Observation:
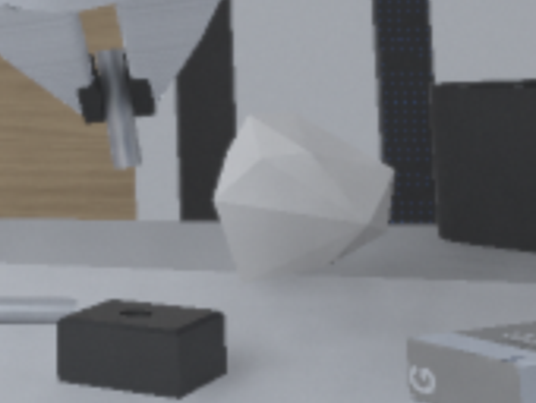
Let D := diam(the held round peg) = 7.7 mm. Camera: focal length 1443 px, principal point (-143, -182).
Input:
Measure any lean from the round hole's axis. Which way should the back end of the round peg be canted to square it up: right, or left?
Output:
It should be canted right.
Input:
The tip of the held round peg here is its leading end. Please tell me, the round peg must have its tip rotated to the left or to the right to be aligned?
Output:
To the left.
